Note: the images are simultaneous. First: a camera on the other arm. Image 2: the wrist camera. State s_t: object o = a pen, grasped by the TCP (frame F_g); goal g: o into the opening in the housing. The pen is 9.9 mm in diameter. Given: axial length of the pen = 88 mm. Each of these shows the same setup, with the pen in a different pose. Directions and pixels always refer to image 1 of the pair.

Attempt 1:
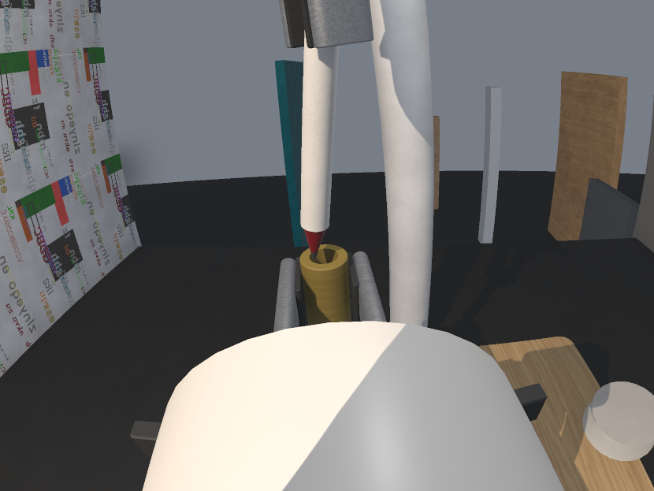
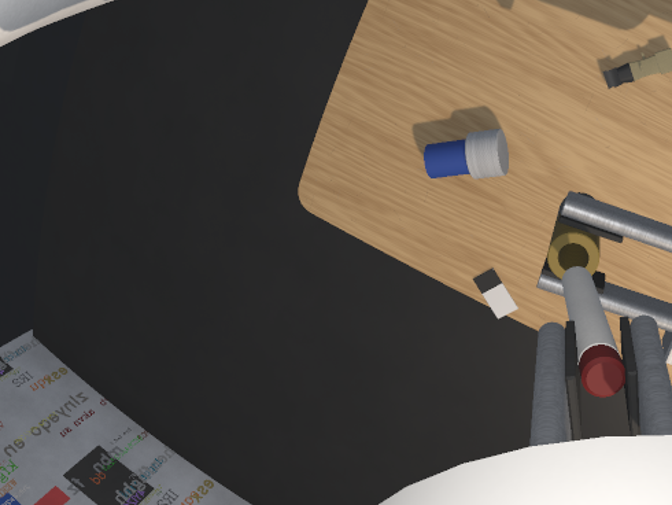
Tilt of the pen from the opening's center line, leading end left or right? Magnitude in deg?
left, 6 degrees
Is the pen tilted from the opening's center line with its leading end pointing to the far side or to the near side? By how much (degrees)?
far side, 5 degrees
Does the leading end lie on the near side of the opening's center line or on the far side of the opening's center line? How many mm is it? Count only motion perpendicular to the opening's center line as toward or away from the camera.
near side, 1 mm
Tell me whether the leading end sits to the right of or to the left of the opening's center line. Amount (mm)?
left, 4 mm
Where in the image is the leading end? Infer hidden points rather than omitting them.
[314, 258]
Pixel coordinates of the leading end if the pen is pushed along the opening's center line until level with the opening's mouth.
[314, 258]

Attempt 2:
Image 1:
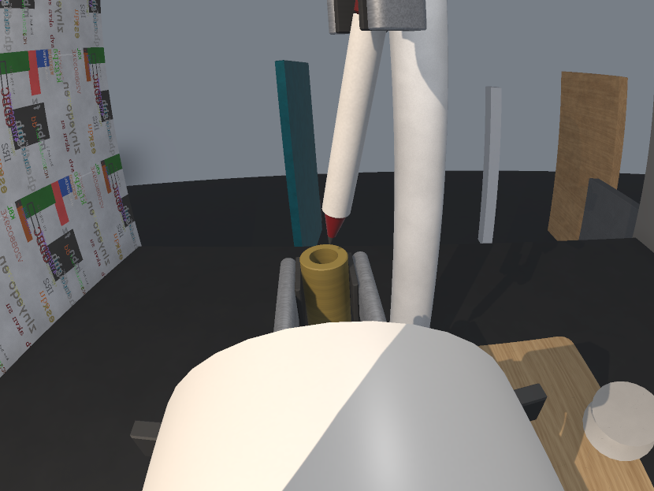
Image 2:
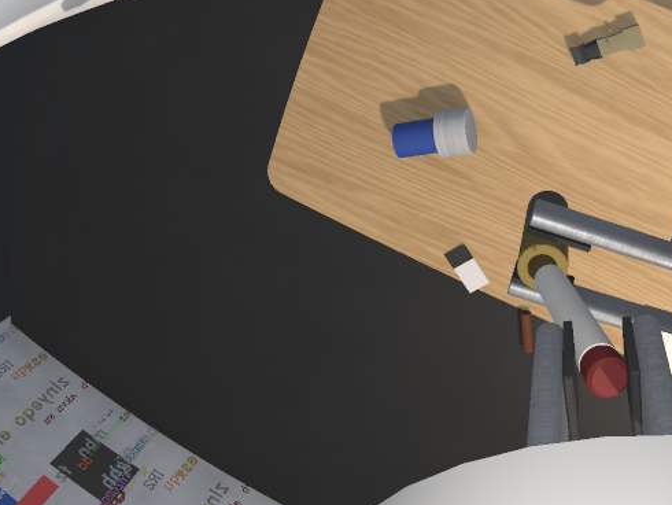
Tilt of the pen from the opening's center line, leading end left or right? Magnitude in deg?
left, 11 degrees
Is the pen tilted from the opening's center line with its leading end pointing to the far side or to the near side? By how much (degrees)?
far side, 9 degrees
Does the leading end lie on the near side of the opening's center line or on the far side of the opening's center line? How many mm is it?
far side, 1 mm
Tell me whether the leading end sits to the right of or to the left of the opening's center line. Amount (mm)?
right, 3 mm
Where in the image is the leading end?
[330, 243]
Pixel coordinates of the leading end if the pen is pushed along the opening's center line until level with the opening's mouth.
[331, 254]

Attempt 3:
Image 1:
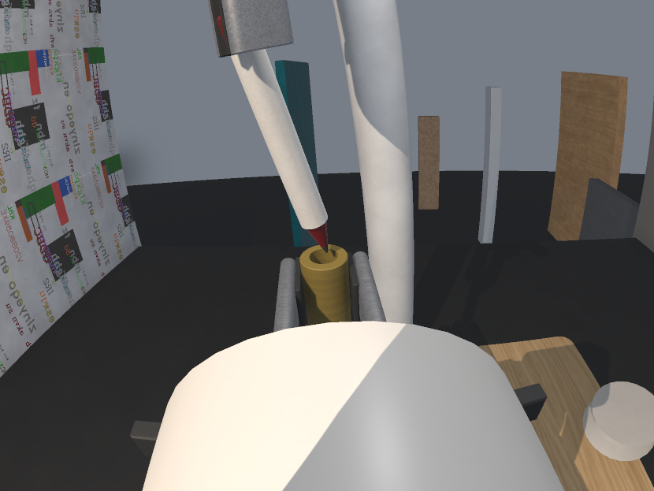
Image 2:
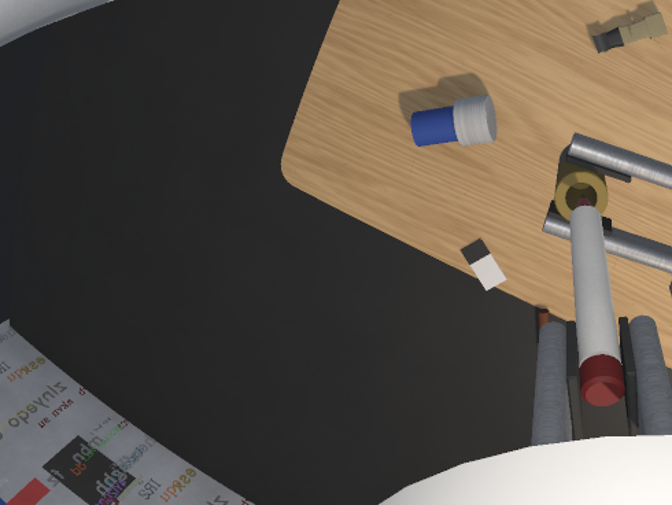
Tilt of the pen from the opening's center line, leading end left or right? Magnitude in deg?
right, 14 degrees
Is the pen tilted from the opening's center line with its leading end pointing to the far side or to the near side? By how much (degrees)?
far side, 7 degrees
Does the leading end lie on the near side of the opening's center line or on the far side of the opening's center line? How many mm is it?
0 mm
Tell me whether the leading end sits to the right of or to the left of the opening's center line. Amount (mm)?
right, 1 mm
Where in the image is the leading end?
[327, 252]
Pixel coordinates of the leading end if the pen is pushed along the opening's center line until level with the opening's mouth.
[327, 255]
